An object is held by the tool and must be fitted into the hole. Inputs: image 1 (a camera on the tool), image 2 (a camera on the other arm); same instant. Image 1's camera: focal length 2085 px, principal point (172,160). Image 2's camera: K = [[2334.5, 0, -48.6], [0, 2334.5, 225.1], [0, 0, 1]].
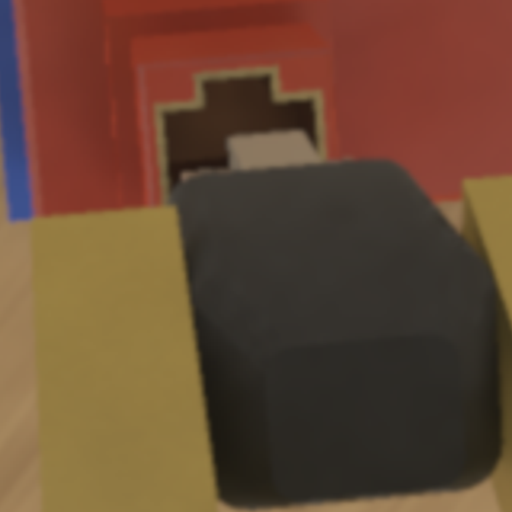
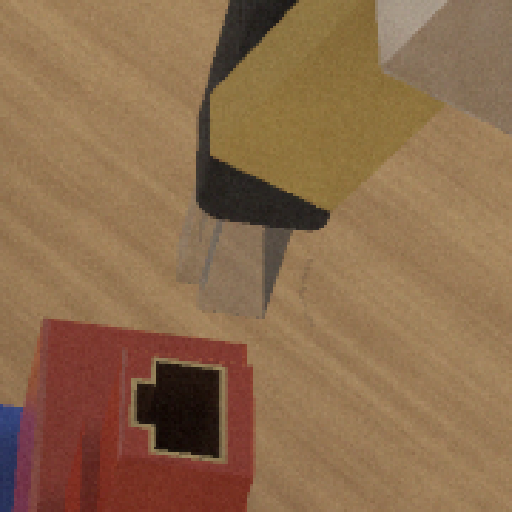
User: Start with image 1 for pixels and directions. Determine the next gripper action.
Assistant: It's lined up and straight, so guide it straight in.
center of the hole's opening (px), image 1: (241,148)
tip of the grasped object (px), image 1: (270,212)
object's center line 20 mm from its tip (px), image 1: (304,285)
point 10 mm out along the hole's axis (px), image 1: (253,173)
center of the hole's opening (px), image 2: (187,409)
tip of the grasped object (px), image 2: (230,272)
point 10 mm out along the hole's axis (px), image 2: (205,351)
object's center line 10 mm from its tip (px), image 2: (250,206)
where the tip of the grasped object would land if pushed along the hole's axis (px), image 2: (188,409)
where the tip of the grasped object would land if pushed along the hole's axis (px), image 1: (241,149)
